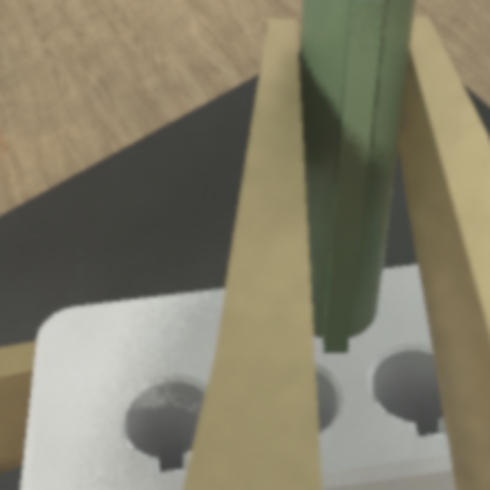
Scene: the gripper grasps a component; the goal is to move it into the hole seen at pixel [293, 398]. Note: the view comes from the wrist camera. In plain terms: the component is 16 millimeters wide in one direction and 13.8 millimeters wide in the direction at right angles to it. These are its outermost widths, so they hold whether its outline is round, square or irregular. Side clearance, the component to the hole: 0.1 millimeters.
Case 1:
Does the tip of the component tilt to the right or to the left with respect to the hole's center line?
Left

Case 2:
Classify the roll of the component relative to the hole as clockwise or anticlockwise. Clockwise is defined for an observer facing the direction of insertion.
Clockwise

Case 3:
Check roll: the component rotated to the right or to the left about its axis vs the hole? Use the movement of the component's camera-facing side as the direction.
Left

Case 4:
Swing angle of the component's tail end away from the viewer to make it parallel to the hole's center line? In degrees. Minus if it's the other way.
3.0

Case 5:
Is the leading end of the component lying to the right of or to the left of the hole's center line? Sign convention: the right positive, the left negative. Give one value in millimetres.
6.5

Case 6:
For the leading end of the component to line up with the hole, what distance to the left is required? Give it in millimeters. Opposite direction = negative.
6.5

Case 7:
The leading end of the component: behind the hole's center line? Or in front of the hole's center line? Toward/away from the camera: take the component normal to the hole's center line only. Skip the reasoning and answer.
Behind

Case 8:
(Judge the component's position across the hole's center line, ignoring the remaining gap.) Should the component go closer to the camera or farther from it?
Closer
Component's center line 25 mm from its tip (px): (342, 179)
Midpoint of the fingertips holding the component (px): (346, 68)
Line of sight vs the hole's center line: 38.5°
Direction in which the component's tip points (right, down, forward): [-0.03, 0.84, 0.54]
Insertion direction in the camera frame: [0.04, 0.87, 0.50]
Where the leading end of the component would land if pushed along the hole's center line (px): (334, 382)
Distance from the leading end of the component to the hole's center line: 7.1 mm
